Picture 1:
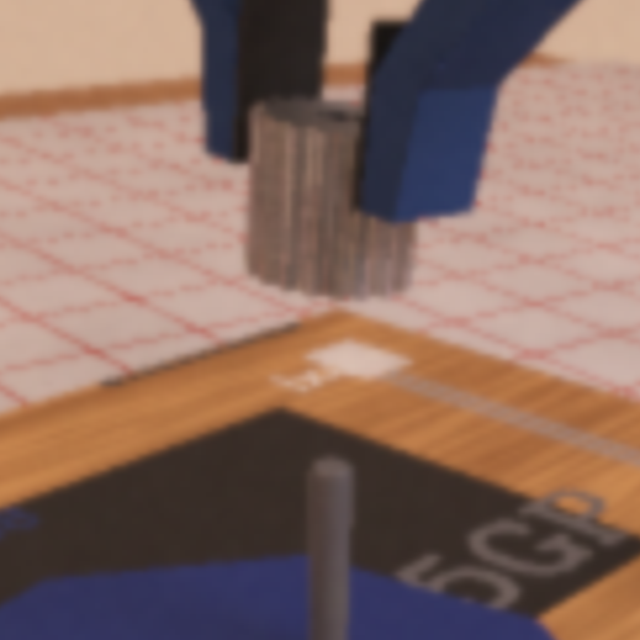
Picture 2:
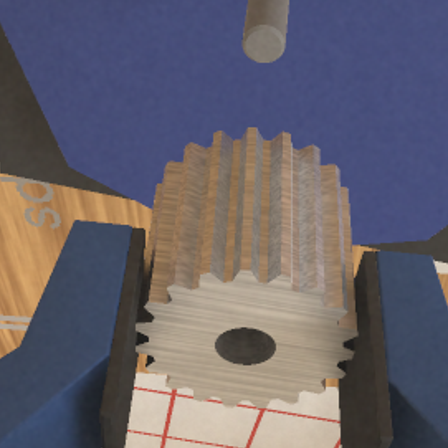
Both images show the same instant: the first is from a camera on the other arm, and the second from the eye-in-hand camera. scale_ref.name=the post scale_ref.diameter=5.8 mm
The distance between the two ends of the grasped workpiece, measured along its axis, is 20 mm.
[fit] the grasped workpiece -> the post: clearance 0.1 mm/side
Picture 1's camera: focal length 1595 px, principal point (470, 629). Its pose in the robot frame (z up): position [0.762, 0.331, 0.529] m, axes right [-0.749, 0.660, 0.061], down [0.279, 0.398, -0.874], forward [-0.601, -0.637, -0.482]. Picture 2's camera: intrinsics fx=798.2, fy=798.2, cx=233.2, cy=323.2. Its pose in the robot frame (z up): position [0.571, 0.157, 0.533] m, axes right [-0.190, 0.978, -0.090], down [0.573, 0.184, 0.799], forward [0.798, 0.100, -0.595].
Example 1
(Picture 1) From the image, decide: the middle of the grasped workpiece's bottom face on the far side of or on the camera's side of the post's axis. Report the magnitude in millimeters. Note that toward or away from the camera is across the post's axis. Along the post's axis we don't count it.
2.0 mm to the camera's side
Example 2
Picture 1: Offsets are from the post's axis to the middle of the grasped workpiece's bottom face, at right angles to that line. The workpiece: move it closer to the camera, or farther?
Farther
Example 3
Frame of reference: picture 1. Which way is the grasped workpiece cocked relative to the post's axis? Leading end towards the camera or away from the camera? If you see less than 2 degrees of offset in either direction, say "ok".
ok
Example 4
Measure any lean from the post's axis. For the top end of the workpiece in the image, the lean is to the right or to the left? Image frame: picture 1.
right
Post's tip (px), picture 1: (331, 465)
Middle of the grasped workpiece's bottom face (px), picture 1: (328, 274)
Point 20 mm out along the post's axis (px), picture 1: (334, 328)
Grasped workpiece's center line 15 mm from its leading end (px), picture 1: (337, 159)
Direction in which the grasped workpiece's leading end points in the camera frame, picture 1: [-0.12, 0.87, 0.47]
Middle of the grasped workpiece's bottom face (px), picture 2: (251, 206)
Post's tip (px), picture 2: (263, 46)
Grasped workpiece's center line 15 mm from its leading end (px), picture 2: (247, 305)
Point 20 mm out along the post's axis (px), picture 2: (252, 145)
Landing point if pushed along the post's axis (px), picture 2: (267, 60)
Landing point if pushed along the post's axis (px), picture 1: (324, 470)
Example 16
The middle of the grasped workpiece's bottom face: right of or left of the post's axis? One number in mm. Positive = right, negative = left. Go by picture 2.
0.7
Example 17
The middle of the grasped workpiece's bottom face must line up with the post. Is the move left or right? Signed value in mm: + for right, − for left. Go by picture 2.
-0.7
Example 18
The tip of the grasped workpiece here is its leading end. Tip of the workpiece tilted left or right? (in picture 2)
Left
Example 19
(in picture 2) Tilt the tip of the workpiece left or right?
Right
